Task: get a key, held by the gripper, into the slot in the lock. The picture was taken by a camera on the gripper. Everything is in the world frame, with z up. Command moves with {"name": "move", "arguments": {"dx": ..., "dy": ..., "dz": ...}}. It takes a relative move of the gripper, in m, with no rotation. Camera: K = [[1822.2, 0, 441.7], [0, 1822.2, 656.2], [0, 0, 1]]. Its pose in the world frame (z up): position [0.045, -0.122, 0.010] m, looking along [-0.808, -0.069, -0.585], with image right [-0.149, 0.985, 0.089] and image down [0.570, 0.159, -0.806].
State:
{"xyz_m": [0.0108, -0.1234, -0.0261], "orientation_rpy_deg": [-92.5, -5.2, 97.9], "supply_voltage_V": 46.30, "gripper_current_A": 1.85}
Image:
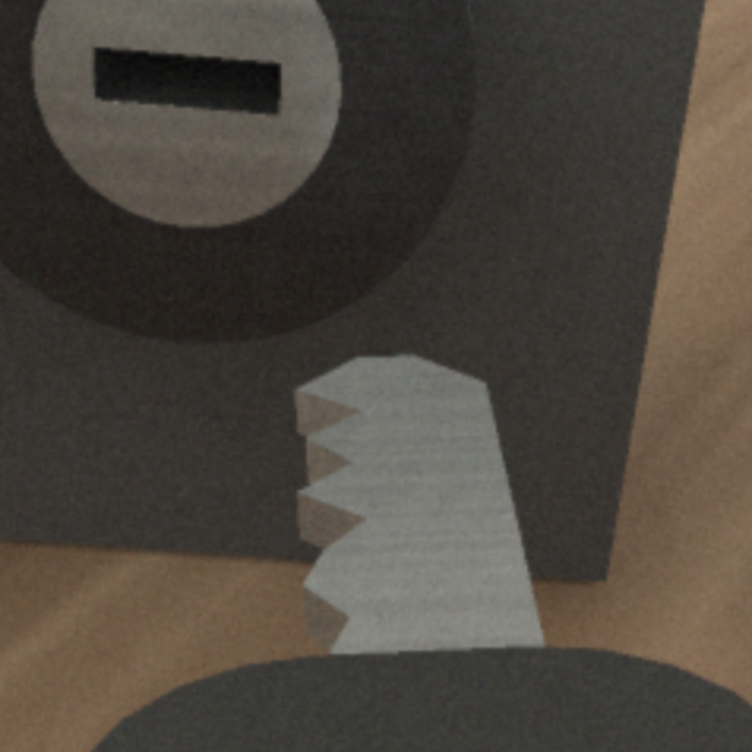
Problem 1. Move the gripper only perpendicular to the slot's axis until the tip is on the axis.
{"name": "move", "arguments": {"dx": 0.0016, "dy": -0.0099, "dz": 0.0085}}
